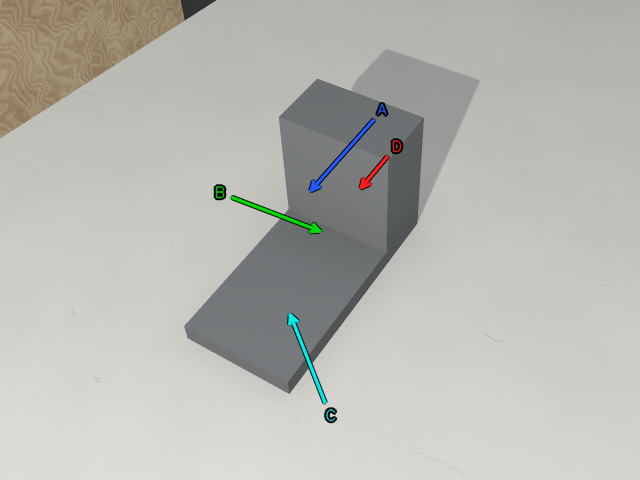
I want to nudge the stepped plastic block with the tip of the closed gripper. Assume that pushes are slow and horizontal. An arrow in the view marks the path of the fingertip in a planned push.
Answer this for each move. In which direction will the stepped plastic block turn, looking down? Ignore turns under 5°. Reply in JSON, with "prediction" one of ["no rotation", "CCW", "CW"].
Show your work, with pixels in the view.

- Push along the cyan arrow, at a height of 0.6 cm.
Center of mass: [335, 204]
Path: [324, 402] to [290, 315]
Looking along the push, its line passes 3.7 cm left of the center of mass.
Pushing on the left turns it clockwise.
Answer: {"prediction": "CW"}
